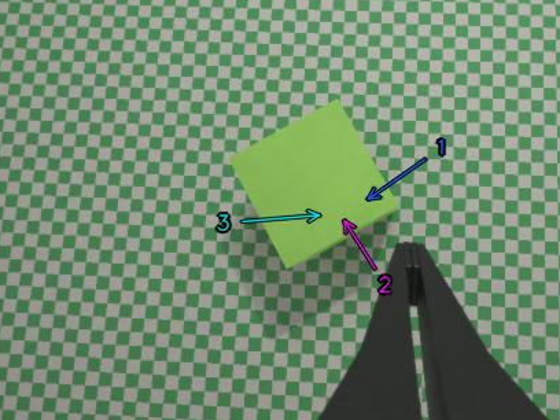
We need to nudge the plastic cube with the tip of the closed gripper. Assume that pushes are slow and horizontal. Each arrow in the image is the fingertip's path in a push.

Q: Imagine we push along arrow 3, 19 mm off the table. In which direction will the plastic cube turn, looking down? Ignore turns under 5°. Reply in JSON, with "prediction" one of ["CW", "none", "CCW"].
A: {"prediction": "CCW"}
